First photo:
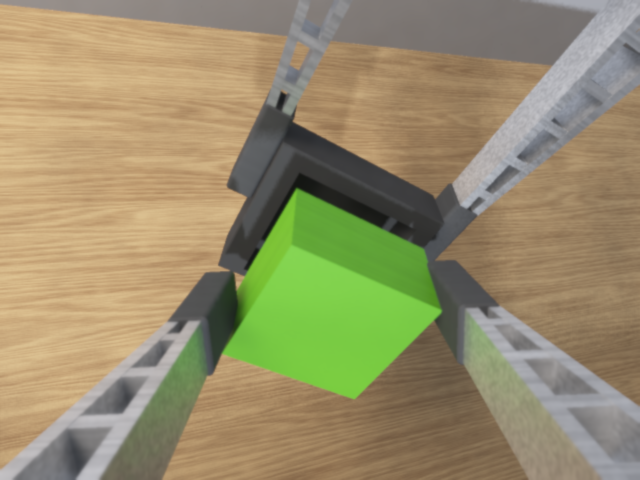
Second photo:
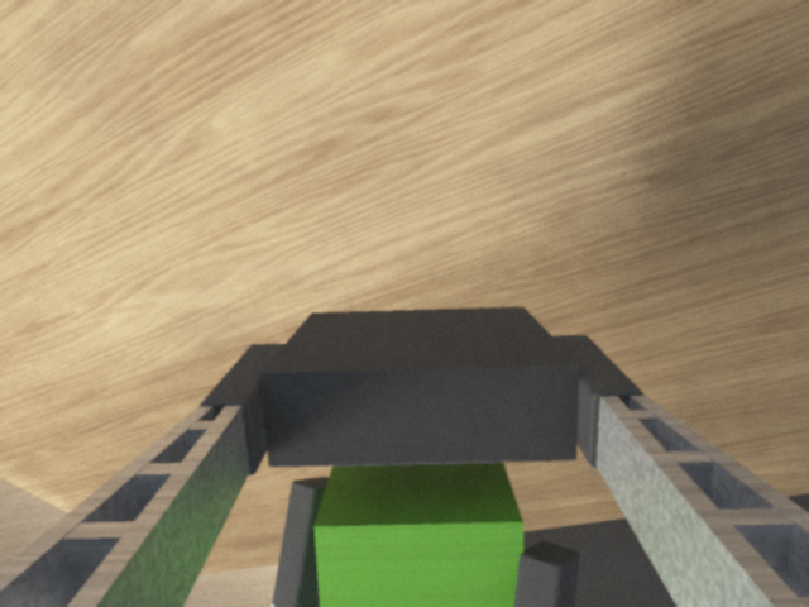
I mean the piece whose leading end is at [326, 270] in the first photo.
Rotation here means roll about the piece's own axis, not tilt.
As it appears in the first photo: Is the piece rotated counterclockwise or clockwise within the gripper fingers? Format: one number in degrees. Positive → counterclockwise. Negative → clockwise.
-32
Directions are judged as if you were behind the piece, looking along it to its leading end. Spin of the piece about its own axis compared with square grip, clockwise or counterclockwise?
Clockwise
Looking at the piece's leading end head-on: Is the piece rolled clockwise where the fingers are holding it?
No
